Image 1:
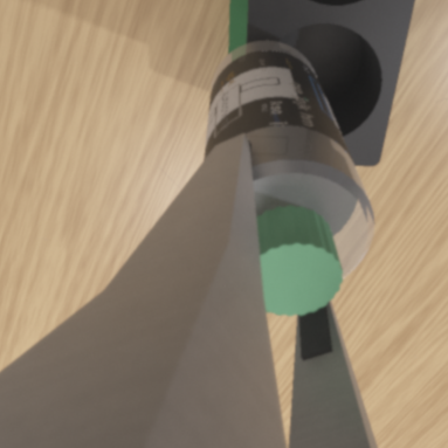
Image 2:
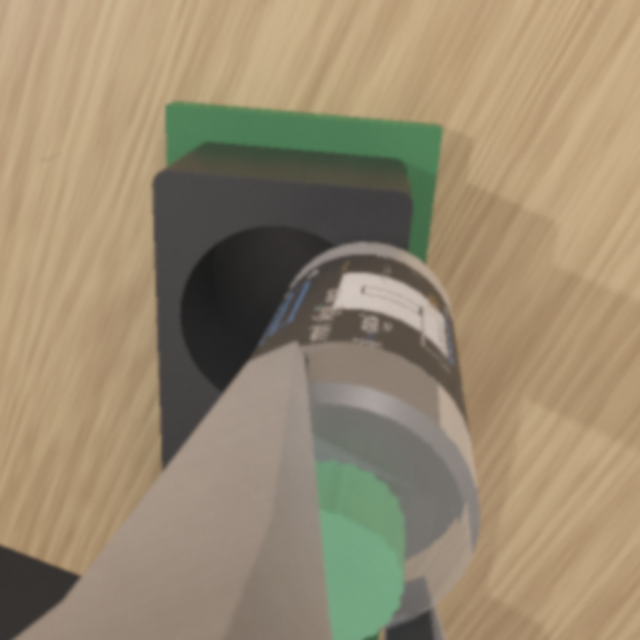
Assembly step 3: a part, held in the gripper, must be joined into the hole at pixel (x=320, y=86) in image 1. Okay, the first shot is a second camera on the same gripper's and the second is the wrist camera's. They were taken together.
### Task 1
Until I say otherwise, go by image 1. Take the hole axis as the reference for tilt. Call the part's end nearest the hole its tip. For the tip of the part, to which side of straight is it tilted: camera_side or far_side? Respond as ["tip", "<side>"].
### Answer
["tip", "camera_side"]
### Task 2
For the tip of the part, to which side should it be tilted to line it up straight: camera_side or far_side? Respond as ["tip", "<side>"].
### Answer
["tip", "far_side"]
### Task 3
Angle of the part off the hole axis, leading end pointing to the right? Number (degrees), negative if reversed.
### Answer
-2.0
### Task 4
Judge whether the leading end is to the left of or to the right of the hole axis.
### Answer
left
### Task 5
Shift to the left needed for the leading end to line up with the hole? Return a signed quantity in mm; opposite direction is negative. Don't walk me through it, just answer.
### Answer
-21.0
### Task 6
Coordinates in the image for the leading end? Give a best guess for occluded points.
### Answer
[264, 91]
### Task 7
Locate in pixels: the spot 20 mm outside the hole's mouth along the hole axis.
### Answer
[327, 106]
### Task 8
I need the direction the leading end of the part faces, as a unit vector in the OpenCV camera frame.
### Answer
[-0.08, -0.53, 0.84]
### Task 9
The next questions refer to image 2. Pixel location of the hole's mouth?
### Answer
[278, 324]
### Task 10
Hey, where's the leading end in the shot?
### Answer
[367, 325]
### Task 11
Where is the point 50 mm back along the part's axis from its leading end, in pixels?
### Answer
[350, 415]
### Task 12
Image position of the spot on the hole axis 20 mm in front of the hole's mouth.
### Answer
[267, 356]
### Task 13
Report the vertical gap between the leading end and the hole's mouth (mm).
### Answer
2.4 mm
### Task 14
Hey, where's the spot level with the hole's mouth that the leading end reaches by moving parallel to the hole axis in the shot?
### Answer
[367, 322]
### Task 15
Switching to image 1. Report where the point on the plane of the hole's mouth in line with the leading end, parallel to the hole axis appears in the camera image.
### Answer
[264, 89]
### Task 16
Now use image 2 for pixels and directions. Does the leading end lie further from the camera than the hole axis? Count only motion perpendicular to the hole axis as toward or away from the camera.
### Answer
no
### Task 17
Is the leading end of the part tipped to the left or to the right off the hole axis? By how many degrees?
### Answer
right, 2.8°
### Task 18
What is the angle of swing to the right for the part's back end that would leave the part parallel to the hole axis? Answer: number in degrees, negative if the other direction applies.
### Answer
2.8
